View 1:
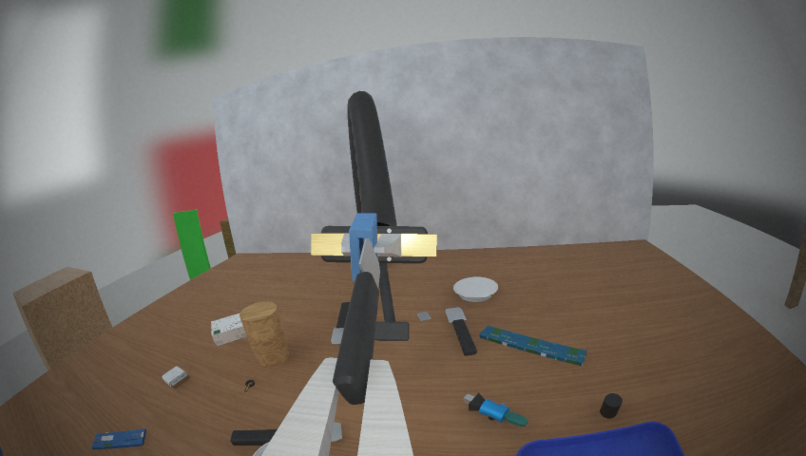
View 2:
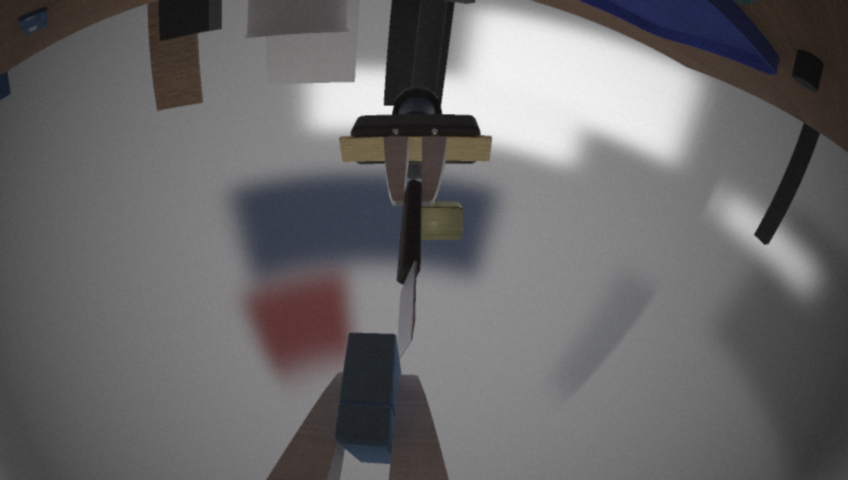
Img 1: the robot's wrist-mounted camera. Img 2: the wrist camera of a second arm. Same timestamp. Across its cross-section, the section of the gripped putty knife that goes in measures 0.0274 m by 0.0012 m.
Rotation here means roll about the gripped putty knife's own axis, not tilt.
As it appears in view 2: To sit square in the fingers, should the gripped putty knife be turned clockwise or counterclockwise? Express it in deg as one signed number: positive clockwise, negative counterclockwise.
-18
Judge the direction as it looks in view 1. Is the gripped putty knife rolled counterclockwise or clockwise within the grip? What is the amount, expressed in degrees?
18 deg counterclockwise
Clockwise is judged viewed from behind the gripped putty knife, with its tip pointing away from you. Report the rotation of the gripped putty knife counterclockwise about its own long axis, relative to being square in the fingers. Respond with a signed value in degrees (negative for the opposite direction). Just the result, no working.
+18
